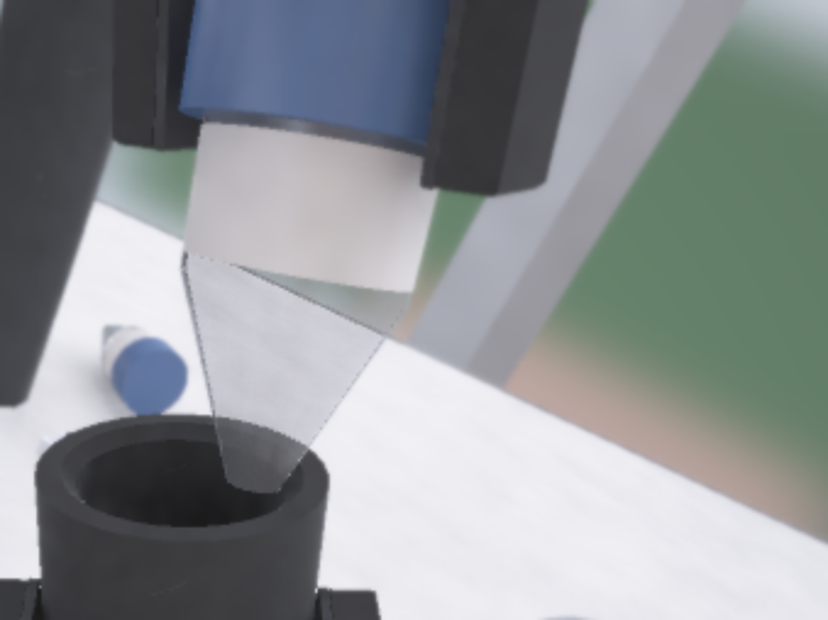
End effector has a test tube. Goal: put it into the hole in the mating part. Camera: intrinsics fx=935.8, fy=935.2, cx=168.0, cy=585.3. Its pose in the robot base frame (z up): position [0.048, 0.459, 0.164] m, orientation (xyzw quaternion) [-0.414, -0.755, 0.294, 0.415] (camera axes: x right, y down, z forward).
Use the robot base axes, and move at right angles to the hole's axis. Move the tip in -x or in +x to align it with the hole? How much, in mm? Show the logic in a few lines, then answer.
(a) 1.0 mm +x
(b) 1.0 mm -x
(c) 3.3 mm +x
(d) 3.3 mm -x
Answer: Move right ≈ -9.5 mm, along [-0.25, 0.90, 0.36]
Move away from the camera ≈ 5.9 mm, along [-0.96, -0.28, 0.04]
x: -9.5 × -0.25 + 5.9 × -0.96 = -3.3 mm
Answer: d
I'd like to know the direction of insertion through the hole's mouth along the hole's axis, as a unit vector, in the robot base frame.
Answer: [-0.14, 0.34, -0.93]
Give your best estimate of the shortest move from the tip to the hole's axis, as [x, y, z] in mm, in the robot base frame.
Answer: [-3.2, -10.2, -3.2]
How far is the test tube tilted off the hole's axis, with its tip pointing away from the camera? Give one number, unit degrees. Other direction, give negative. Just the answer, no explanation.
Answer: -10
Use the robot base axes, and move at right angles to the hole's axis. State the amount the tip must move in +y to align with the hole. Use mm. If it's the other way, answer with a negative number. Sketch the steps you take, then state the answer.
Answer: Move right ≈ -9.5 mm, along [-0.25, 0.90, 0.36]
Move away from the camera ≈ 5.9 mm, along [-0.96, -0.28, 0.04]
y: -9.5 × 0.9 + 5.9 × -0.28 = -10.2 mm
Answer: -10.2
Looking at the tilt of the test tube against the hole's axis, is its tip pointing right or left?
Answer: Left
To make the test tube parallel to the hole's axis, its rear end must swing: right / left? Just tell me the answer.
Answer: Left
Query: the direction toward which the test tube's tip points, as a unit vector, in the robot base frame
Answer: [0.06, 0.27, -0.96]
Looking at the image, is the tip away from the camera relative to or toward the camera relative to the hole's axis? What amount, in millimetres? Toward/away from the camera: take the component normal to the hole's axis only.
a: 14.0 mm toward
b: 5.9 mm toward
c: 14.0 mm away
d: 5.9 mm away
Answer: b
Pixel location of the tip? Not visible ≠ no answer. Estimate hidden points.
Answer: (253, 484)
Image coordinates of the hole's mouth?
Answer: (182, 469)
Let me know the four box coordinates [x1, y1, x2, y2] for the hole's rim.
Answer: [75, 427, 288, 519]
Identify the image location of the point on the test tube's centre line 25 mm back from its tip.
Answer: (293, 285)
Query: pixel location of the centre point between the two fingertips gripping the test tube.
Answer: (310, 165)
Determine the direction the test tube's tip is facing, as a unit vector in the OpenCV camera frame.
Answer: [-0.16, 0.91, 0.38]
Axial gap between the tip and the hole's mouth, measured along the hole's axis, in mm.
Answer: 1.1 mm
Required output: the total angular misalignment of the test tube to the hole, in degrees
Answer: 12
